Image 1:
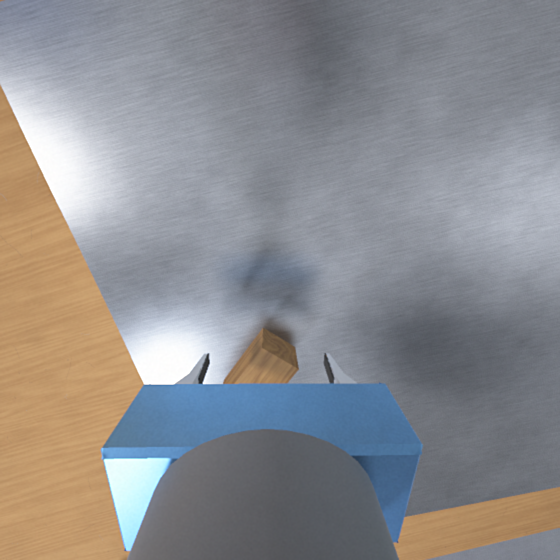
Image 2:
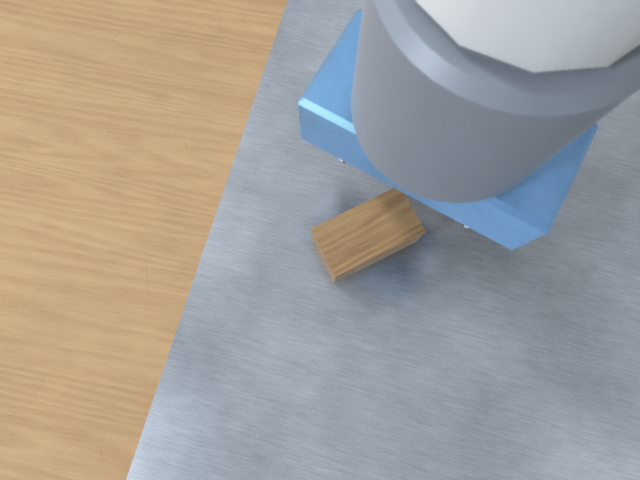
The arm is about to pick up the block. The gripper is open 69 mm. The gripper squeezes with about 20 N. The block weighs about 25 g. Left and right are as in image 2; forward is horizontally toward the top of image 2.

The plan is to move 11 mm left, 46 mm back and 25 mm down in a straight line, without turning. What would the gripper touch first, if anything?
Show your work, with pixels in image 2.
Path of the gripper's tip: (405, 188) to (380, 281)
Height above the table: 33 mm to 9 mm
After 33 mm, a finger hits the block at (330, 218).
Answer: The block
